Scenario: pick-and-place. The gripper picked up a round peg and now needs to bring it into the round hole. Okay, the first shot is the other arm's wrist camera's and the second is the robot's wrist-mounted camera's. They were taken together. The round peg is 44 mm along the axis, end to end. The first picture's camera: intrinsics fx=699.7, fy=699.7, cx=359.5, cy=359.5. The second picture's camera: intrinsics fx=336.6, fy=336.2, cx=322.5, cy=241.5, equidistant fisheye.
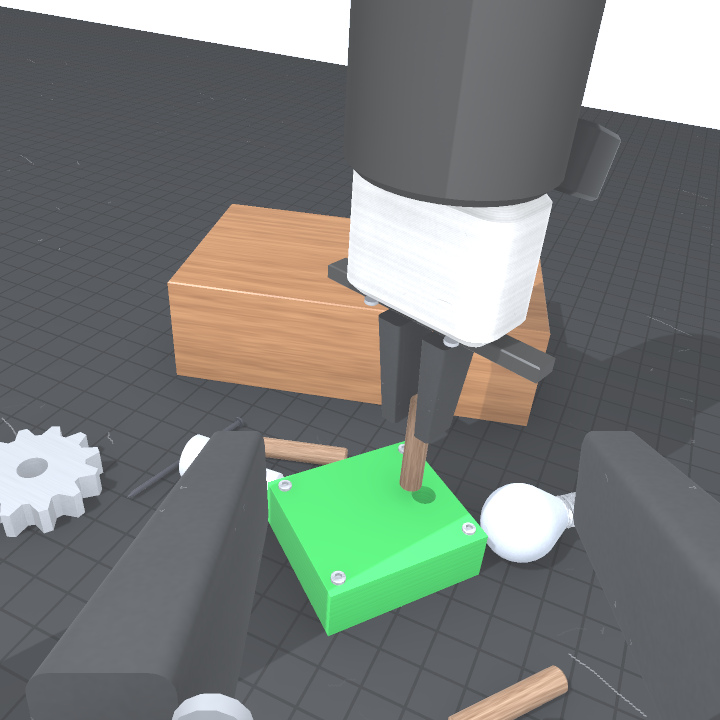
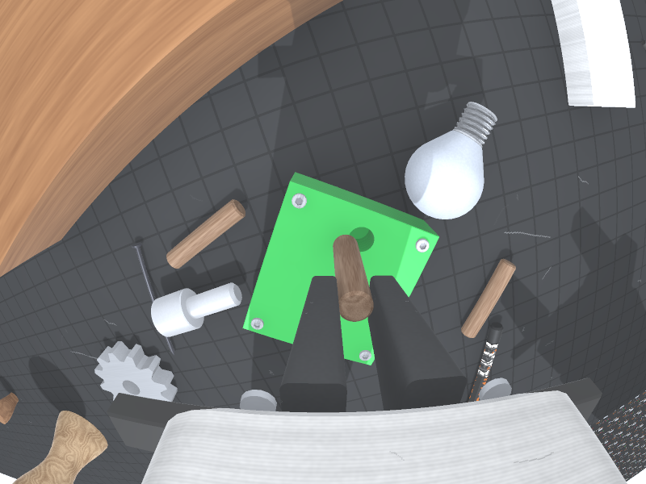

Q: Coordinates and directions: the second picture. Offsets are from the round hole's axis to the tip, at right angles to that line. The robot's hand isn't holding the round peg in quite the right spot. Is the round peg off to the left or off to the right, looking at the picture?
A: It's off to the left.
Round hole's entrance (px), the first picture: (423, 494)
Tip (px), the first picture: (410, 484)
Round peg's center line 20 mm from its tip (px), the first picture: (415, 448)
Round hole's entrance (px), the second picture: (361, 239)
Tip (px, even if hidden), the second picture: (345, 245)
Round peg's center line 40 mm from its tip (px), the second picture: (354, 299)
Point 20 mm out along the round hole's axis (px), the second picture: (367, 260)
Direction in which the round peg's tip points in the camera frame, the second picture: [0.00, -0.35, 0.94]
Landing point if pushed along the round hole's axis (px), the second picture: (344, 243)
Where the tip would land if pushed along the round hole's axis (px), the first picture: (409, 488)
